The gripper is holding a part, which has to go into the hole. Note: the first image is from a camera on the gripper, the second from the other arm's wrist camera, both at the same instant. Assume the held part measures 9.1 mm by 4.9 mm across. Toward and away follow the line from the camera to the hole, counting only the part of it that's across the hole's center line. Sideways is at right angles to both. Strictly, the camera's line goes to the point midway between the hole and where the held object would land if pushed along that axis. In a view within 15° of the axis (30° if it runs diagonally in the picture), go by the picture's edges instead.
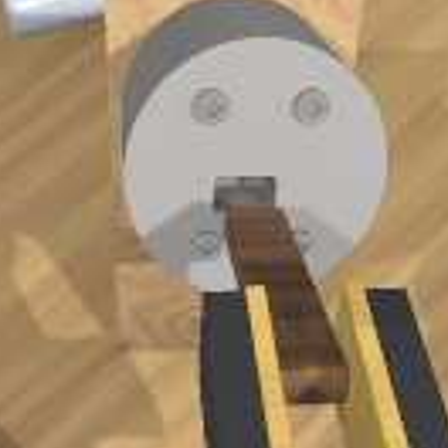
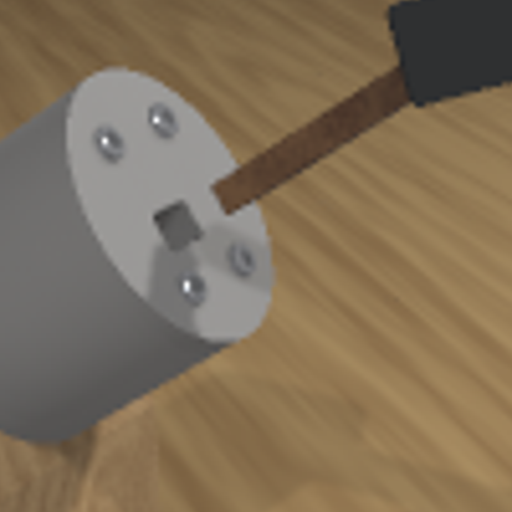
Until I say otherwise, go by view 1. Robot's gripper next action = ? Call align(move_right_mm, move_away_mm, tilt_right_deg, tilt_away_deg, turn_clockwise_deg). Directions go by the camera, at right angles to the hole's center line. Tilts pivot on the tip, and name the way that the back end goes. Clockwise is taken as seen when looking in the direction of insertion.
align(0.2, -0.2, 0, 0, 0)
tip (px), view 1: (252, 221)
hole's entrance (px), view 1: (245, 195)
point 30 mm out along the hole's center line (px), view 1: (272, 274)
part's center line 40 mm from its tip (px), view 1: (296, 352)
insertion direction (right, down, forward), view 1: [-0.08, -0.56, 0.82]
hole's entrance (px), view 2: (179, 225)
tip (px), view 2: (231, 194)
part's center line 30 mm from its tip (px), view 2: (392, 92)
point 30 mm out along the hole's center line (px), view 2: (333, 127)
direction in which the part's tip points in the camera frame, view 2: [-0.73, 0.31, 0.61]
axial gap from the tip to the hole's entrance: 0.010 m
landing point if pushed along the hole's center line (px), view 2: (179, 227)
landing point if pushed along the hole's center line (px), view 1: (244, 197)
